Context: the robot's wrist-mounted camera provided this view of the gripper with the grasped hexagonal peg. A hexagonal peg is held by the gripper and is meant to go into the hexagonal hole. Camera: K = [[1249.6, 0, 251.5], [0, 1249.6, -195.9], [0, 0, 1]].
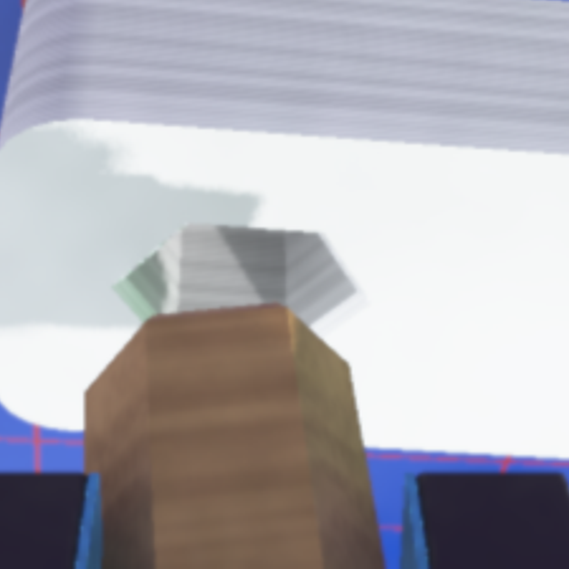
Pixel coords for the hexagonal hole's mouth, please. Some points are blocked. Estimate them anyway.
[242, 294]
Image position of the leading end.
[216, 364]
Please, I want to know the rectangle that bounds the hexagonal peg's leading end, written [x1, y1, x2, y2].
[105, 303, 326, 419]
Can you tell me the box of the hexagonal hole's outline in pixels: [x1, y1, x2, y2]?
[130, 231, 353, 352]
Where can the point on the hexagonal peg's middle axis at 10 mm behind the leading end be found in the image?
[229, 506]
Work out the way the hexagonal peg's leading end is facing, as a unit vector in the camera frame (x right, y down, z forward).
[-0.11, -0.60, 0.79]
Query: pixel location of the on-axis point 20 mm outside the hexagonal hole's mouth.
[240, 542]
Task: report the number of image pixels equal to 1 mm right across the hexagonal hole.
11.6
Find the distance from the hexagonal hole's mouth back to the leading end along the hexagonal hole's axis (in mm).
12.2 mm
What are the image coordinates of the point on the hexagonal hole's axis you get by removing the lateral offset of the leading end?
[241, 436]
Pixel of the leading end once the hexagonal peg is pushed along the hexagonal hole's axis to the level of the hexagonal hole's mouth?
[220, 220]
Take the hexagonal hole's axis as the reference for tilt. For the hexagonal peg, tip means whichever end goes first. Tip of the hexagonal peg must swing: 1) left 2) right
2
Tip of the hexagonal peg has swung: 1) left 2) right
1
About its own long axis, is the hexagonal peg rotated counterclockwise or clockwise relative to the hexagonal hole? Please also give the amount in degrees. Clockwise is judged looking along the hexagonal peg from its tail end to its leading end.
Counterclockwise, 6°
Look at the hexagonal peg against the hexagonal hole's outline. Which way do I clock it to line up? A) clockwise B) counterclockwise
A
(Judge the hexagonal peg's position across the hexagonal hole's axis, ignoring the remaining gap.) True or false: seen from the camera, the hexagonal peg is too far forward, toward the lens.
True
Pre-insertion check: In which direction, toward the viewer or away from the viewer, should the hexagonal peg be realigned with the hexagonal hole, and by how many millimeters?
Away from the viewer, 10.7 mm
